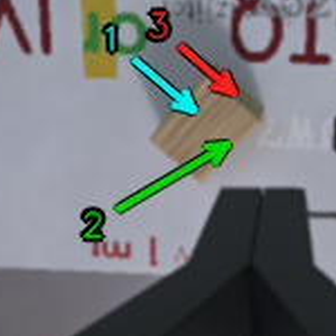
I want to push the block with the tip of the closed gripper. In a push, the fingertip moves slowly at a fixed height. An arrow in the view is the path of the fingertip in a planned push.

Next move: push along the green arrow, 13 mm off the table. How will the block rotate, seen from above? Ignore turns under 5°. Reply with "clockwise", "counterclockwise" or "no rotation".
counterclockwise
